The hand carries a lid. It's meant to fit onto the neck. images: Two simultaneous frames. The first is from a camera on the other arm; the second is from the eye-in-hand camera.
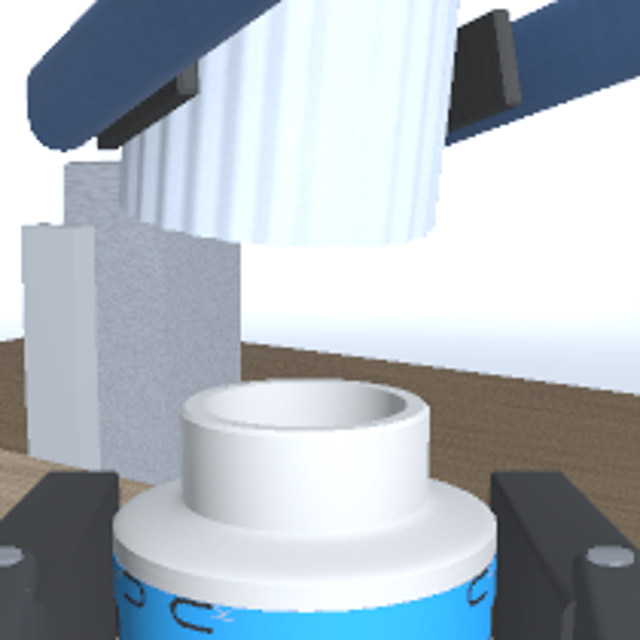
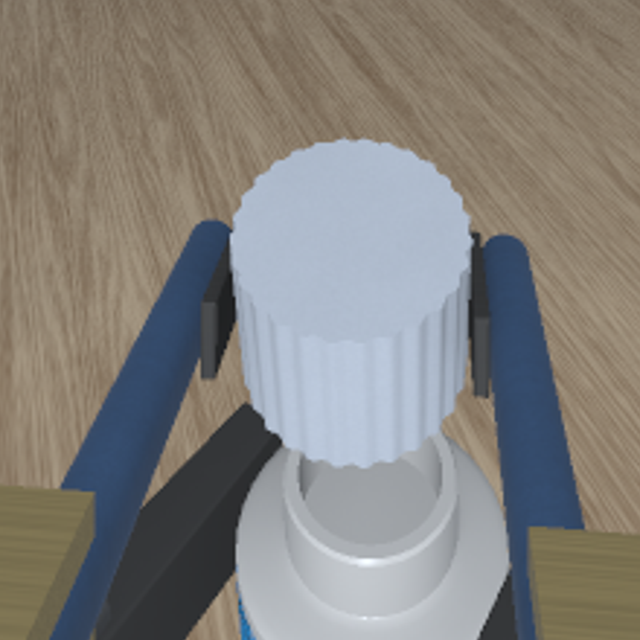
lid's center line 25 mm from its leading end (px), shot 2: (351, 242)
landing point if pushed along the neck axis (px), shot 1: (278, 400)
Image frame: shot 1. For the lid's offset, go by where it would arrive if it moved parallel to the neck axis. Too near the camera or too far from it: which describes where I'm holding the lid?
Too far from it.
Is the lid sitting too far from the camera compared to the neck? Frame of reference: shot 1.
Yes
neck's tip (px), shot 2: (370, 469)
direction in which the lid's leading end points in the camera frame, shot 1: [-0.09, 0.93, 0.37]
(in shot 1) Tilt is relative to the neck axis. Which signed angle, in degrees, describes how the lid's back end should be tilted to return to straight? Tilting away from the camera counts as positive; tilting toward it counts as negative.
+8°
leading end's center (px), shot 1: (277, 210)
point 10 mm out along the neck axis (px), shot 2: (369, 423)
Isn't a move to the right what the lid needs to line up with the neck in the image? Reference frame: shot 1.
Yes
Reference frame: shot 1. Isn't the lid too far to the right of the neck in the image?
No
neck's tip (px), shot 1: (304, 402)
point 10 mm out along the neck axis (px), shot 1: (304, 321)
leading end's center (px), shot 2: (354, 347)
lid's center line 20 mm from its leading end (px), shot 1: (291, 43)
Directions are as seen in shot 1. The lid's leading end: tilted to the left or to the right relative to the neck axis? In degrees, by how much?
left, 5°
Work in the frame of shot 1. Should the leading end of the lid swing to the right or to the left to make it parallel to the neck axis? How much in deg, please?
right, 5°
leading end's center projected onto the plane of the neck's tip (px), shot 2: (357, 455)
